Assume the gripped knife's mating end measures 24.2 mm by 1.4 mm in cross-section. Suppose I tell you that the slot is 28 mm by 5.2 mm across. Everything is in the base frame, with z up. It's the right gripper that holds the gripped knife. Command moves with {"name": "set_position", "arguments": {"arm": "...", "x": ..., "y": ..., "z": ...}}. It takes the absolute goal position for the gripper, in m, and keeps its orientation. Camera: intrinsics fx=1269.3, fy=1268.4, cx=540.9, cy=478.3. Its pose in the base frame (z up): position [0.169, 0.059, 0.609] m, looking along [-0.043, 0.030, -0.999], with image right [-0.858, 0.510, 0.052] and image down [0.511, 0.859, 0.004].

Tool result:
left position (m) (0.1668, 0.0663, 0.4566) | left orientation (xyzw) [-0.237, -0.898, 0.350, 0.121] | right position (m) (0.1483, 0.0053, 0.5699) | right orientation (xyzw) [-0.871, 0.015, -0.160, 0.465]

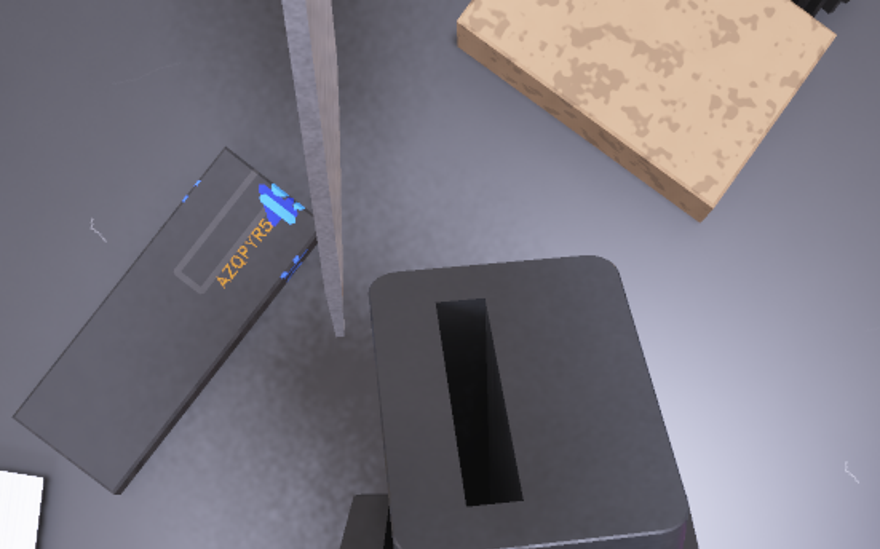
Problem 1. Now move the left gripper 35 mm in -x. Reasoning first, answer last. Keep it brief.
Now at (0.1668, 0.0663, 0.4566)
Move by (-0.0350, 0.0000, 0.0000)
x: 0.1668 - 0.0350 = 0.1318
y: 0.0663 + 0.0000 = 0.0663
z: 0.4566 + 0.0000 = 0.4566
Final answer: {"name": "set_position", "arguments": {"arm": "left", "x": 0.1318, "y": 0.0663, "z": 0.4566}}
